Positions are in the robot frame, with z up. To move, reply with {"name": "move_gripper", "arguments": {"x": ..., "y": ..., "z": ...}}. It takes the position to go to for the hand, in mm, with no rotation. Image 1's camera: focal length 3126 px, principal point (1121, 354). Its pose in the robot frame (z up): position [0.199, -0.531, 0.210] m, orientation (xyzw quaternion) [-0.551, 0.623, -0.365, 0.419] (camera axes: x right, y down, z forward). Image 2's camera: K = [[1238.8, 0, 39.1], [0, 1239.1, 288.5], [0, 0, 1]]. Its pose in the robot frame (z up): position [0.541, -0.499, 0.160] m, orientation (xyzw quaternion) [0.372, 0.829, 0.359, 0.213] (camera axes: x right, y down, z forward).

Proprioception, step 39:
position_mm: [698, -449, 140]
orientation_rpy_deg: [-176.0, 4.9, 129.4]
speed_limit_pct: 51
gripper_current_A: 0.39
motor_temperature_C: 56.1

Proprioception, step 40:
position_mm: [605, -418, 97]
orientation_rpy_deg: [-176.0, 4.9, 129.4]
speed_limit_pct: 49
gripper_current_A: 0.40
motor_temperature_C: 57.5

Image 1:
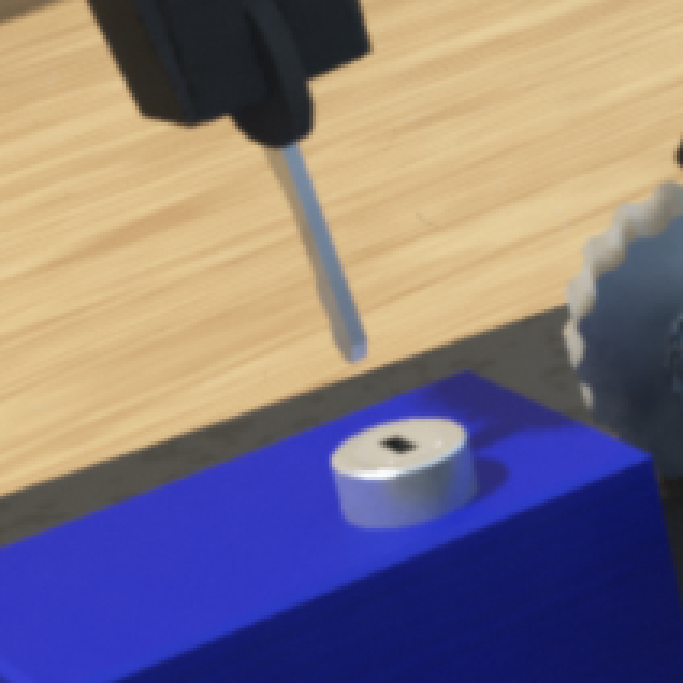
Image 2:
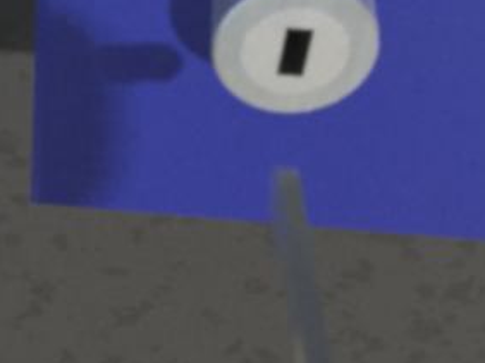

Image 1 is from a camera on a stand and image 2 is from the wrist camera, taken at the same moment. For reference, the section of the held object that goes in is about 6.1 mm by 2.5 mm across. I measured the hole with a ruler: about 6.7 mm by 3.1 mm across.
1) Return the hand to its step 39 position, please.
{"name": "move_gripper", "arguments": {"x": 698, "y": -449, "z": 140}}

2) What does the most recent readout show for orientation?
[-176.0, 4.9, 129.4]
